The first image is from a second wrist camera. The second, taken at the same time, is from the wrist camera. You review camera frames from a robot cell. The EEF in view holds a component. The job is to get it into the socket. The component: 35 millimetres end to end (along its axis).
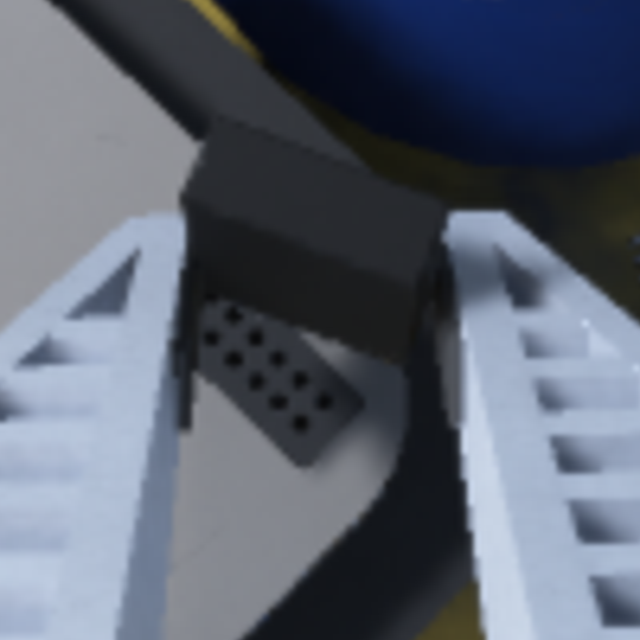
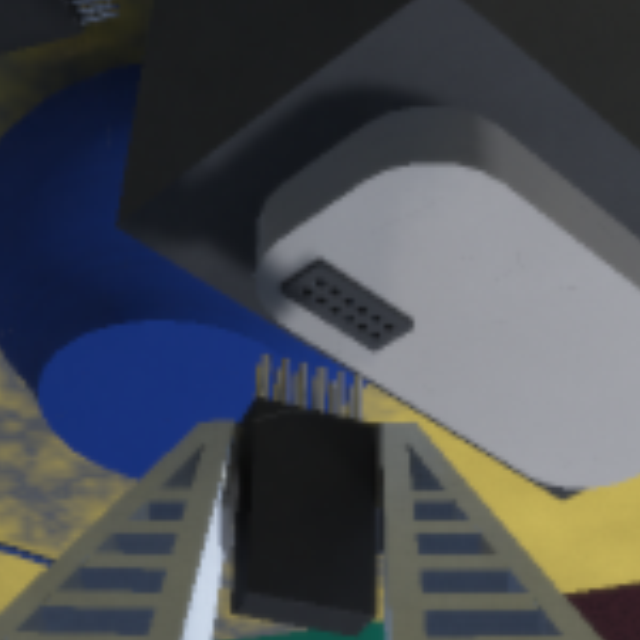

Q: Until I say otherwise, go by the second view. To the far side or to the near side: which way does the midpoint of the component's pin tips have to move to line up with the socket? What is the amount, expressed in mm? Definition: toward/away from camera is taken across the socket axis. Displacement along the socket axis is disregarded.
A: near side, 2.3 mm
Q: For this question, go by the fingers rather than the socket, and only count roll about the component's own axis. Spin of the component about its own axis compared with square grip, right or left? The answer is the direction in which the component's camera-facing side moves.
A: right
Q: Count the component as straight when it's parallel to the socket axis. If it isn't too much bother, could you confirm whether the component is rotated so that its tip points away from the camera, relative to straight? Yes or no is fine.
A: No
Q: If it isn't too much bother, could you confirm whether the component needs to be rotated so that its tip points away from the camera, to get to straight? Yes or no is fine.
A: Yes
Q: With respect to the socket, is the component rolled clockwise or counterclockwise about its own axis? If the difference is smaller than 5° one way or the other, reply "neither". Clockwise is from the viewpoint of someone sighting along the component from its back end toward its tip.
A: counterclockwise
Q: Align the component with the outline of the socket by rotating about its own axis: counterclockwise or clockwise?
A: clockwise
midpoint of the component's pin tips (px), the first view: [317, 314]
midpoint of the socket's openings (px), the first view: [256, 359]
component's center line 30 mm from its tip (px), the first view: [315, 220]
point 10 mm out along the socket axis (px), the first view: [254, 339]
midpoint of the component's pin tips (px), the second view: [309, 371]
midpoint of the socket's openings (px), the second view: [347, 310]
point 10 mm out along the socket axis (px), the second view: [346, 370]
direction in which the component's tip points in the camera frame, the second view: [0.00, -0.79, 0.62]
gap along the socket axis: 8.7 mm
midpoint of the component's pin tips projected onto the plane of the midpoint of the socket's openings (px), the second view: [311, 320]
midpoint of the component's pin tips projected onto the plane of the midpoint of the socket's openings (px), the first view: [316, 332]
